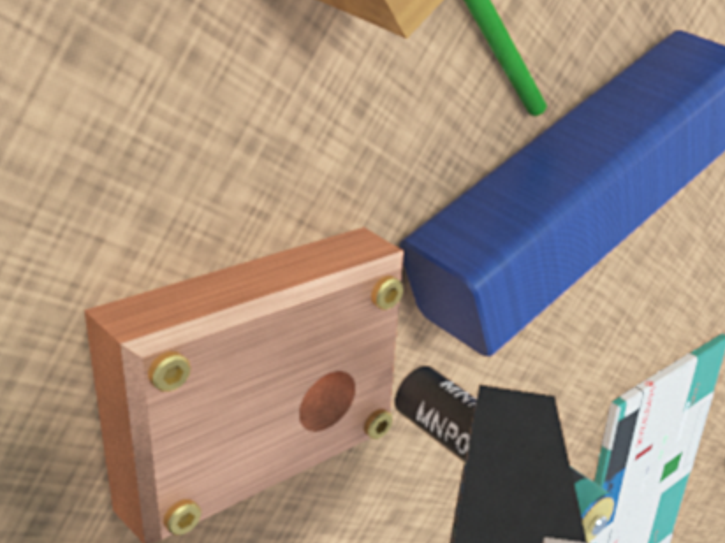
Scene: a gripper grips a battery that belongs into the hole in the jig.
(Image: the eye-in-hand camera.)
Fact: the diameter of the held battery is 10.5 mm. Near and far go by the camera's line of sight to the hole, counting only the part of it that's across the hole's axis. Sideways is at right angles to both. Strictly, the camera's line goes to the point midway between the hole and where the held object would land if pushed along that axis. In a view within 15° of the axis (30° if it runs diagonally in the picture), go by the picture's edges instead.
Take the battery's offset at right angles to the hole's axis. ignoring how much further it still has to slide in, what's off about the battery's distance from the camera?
it's too far

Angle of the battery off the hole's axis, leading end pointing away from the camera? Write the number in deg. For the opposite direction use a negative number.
-0.6

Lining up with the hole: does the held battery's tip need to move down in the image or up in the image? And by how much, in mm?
Down, 11 mm

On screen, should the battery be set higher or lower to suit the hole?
lower
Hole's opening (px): (327,401)
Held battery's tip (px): (414,389)
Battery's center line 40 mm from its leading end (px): (576,508)
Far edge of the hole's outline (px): (345,413)
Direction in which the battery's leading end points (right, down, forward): [-0.71, -0.48, 0.51]
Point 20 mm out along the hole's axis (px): (401,460)
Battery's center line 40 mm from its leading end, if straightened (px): (576,507)
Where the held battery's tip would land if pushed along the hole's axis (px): (392,372)
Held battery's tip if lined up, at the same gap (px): (350,419)
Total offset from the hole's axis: 15 mm
